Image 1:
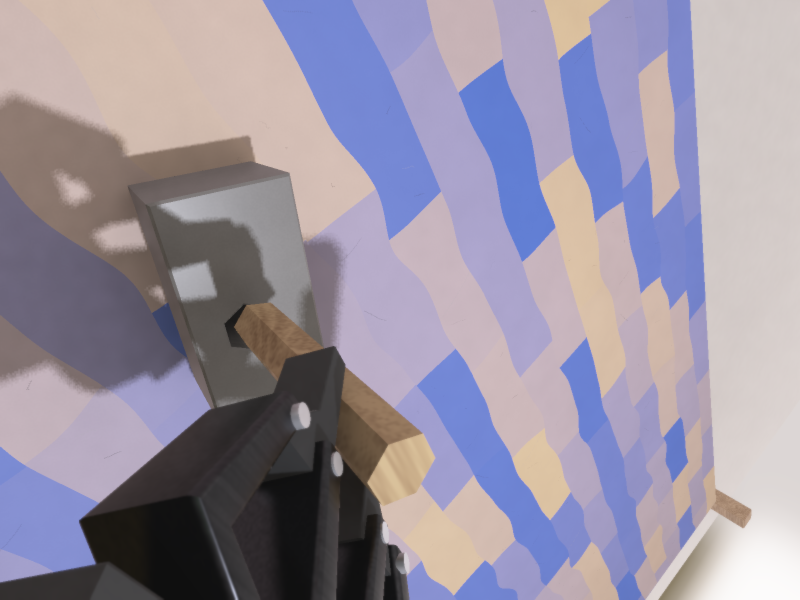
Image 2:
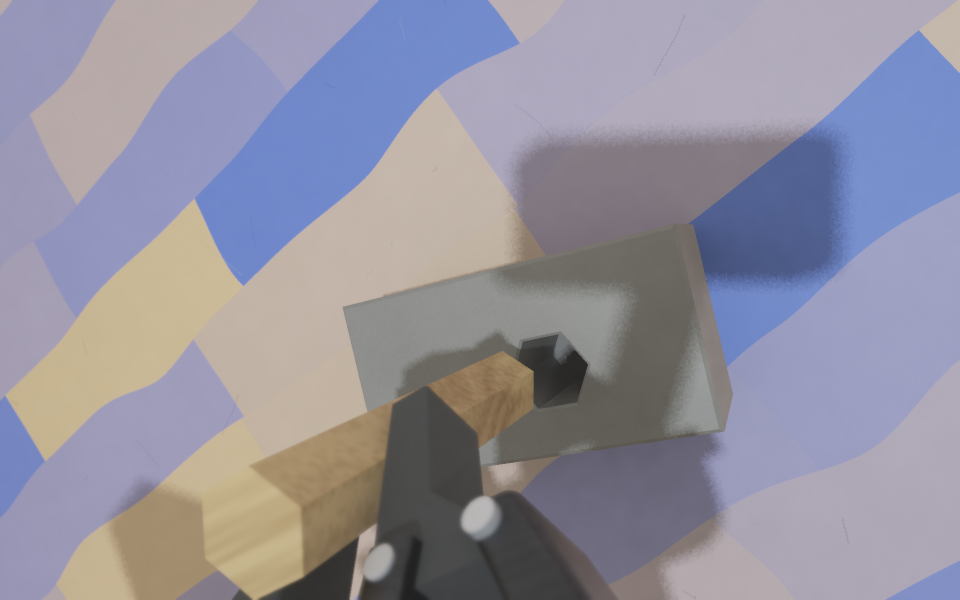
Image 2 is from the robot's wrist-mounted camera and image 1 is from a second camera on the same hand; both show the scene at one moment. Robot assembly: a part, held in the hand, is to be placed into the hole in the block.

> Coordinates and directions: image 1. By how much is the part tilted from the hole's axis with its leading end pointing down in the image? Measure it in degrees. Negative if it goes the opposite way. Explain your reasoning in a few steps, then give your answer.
Leading end at [258, 323]
50 mm back along its center line: [317, 383]
If it were straight, that would be at [319, 386]
The difference has a component of 3.4 px up in the image
At about 3.04 px/mm, that's 3.4 / 3.04 = 1.1 mm
Its tail end leans asin(1.1 / 50) = 1° that way, so its leading end points down in the image
So: +1
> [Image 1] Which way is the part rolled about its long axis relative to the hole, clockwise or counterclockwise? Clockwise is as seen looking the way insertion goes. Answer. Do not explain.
Counterclockwise
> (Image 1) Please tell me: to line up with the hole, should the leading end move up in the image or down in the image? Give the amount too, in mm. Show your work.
Leading end at [258, 323], hole at [250, 327]
Gap along the axis ≈ 14.1 mm
Pushed straight in, it lands at [246, 310]
Its miss has a component of 17.8 px up in the image
Scale that way ≈ 2.36 px/mm
Offset = 17.8 / 2.36 = 7.5 mm
So: 7.5 mm down
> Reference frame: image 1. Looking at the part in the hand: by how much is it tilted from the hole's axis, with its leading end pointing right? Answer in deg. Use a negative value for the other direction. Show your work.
Leading end at [258, 323]
50 mm back along its center line: [317, 383]
If it were straight, that would be at [319, 386]
The difference has a component of 1.0 px left
At about 3.41 px/mm, that's 1.0 / 3.41 = 0.3 mm
Its tail end leans asin(0.3 / 50) = 0° that way
So: 0
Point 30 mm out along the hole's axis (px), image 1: [279, 359]
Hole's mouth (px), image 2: [548, 372]
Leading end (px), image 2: [502, 387]
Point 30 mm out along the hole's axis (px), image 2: [511, 396]
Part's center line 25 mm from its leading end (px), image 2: [461, 411]
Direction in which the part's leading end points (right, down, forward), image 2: [0.37, -0.10, 0.92]
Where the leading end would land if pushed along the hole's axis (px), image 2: [520, 377]
